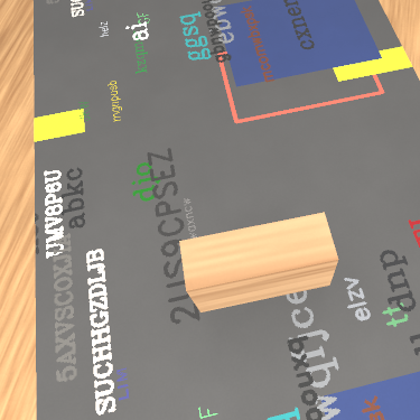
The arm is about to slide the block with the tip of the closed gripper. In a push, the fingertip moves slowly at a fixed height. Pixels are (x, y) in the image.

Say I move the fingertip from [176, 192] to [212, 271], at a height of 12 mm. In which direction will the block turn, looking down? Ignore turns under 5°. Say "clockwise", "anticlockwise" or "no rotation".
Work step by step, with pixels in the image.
In the image, it goes mostly down.
The center of mass is at [259, 264].
The push's line passes left of the center of mass.
Pushing down, left of the center of mass, turns it counterclockwise.
Answer: anticlockwise
